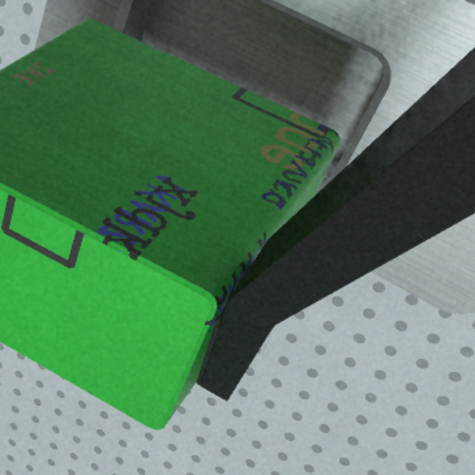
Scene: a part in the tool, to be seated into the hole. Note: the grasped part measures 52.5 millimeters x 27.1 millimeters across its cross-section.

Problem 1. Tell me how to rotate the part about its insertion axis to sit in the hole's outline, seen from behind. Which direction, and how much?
Clockwise, 1.9 degrees
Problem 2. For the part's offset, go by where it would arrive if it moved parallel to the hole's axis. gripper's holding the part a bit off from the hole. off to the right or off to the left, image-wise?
to the right
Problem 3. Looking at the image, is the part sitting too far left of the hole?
No
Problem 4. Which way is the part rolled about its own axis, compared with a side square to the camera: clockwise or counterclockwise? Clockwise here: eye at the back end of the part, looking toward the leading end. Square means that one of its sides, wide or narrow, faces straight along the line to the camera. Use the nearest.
Counterclockwise
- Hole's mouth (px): (235, 73)
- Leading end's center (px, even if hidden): (187, 135)
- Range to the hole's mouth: 21.4 cm
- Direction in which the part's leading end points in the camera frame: [0.49, -0.50, 0.72]
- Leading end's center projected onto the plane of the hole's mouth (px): (254, 77)
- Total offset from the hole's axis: 4.5 mm
